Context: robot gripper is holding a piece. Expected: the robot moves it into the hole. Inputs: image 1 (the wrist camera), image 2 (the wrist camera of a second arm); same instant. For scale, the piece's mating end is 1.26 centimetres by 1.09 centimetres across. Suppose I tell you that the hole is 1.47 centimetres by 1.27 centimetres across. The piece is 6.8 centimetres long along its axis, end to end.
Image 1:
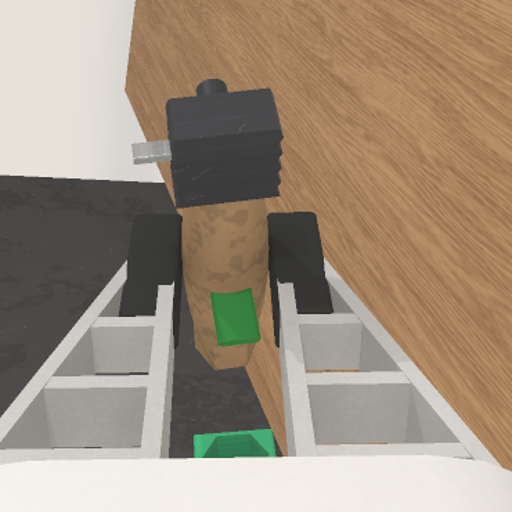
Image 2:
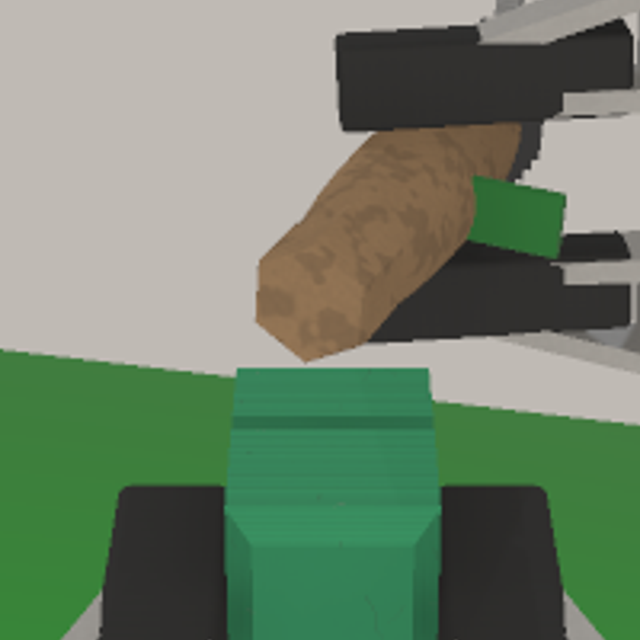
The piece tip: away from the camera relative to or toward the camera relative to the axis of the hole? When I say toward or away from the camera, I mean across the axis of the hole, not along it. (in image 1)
away

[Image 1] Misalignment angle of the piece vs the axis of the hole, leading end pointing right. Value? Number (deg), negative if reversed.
-1

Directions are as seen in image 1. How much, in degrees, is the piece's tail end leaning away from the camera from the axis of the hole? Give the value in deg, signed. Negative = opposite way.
-21

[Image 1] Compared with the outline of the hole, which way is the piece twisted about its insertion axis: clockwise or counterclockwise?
It's twisted counterclockwise.

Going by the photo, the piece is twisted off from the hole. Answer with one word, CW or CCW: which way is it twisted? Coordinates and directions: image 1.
CCW

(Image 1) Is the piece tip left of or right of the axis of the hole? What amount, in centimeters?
left, 0.03 cm

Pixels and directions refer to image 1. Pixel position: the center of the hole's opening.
(235, 456)

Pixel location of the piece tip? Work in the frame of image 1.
(226, 344)

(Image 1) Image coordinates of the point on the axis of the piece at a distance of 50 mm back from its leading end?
(224, 189)

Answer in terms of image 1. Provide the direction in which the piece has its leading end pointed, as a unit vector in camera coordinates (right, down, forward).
[0.01, 0.63, 0.78]

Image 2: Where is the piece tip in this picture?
(308, 305)

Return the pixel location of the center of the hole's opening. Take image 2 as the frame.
(332, 460)

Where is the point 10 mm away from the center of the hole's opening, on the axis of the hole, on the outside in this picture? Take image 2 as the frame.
(332, 403)

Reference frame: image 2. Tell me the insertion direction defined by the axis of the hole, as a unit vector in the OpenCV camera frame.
[0.00, 0.48, -0.88]

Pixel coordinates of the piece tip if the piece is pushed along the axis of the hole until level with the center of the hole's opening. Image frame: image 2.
(304, 458)

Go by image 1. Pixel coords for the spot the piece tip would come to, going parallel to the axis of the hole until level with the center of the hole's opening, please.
(233, 449)
